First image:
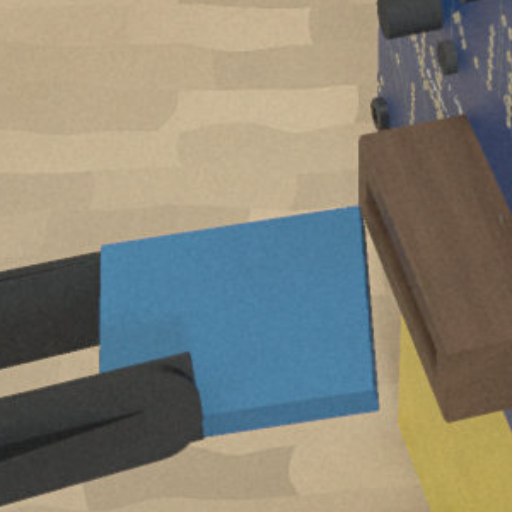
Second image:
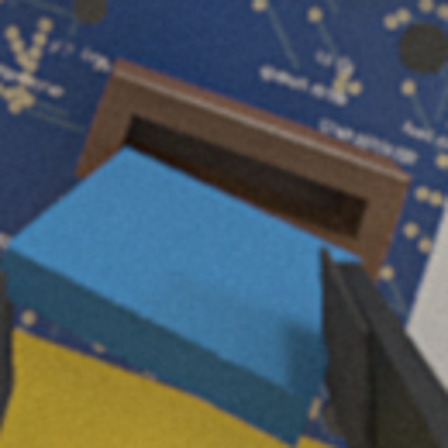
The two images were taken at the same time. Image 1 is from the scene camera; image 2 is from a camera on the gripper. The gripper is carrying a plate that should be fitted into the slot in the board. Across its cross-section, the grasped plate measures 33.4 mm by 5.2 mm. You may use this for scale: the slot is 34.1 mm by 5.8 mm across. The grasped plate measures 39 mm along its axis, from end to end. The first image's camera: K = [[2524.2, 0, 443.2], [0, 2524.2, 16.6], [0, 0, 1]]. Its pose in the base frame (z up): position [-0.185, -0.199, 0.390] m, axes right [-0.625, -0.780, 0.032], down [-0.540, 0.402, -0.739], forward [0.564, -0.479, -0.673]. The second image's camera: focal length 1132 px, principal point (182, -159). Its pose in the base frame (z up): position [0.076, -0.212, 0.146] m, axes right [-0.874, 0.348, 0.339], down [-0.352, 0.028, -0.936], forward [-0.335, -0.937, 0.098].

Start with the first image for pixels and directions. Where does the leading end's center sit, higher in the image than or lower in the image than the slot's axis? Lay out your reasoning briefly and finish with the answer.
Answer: Leading end at (369, 305), slot at (400, 275)
Gap along the axis ≈ 4.5 mm
Pushed straight in, it lands at (399, 298)
Its miss has a component of 22.1 px down in the image
Scale that way ≈ 7.04 px/mm
Offset = 22.1 / 7.04 = 3.1 mm
So: Lower
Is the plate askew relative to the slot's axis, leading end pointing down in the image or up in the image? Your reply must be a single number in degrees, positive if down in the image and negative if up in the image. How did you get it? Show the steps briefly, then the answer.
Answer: Leading end at (369, 305)
30 mm back along its center line: (163, 336)
If it were straight, that would be at (164, 350)
The difference has a component of 13.2 px up in the image
At about 7.09 px/mm, that's 13.2 / 7.09 = 1.9 mm
Its rear end leans asin(1.9 / 30) = 4° that way, so its leading end points down in the image
So: 4
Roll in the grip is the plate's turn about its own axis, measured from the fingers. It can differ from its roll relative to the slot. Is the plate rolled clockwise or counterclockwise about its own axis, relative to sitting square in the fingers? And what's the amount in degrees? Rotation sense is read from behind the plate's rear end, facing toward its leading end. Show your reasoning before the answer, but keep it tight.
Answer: Across its leading end, its midline runs from (362, 215) to (377, 400)
Square in the fingers, that would run from (369, 248) to (369, 366)
So it's rolled about 22° clockwise
So: Clockwise, 22°
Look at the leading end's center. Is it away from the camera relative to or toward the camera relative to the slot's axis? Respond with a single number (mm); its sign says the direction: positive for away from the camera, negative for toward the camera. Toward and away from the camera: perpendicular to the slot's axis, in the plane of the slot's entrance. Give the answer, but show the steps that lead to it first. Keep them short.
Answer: Leading end at (369, 305), slot at (400, 275)
Gap along the axis ≈ 4.5 mm
Pushed straight in, it lands at (399, 298)
Its miss has a component of 5.4 px away from the camera
Scale that way ≈ 1.46 px/mm
Offset = 5.4 / 1.46 = 3.7 mm
So: 3.7
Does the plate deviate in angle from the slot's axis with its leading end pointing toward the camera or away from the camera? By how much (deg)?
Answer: Toward, 16°
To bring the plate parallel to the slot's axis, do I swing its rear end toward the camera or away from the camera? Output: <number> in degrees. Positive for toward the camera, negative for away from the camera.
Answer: 16
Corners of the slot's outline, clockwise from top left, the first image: (366, 178), (437, 351), (435, 378), (366, 205)
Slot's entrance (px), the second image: (243, 176)
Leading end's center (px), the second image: (233, 219)
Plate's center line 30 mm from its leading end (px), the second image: (170, 309)
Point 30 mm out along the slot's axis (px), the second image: (261, 230)
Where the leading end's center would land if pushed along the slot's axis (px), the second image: (231, 211)
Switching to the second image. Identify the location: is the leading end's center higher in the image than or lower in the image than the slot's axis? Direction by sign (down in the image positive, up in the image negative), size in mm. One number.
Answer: 4.6
